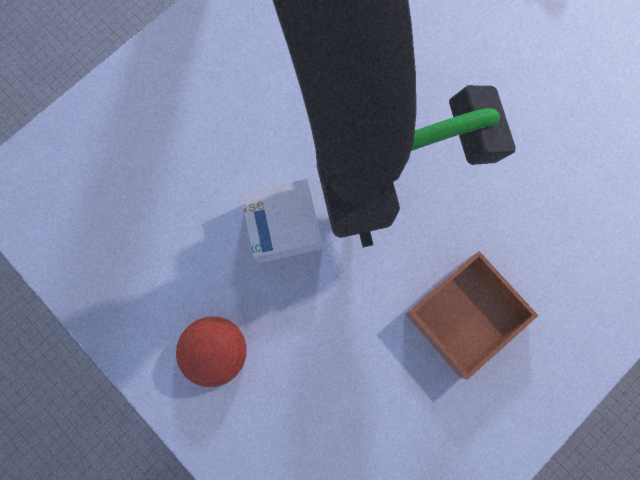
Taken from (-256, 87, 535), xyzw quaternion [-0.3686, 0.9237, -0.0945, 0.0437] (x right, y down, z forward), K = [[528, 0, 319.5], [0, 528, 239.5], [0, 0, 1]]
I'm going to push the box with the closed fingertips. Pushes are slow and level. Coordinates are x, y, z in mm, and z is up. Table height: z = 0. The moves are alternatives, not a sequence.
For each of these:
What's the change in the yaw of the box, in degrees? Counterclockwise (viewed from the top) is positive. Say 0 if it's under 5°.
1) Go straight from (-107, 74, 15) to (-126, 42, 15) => 0
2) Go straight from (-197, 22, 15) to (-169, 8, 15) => 20
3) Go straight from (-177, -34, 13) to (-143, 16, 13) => 0
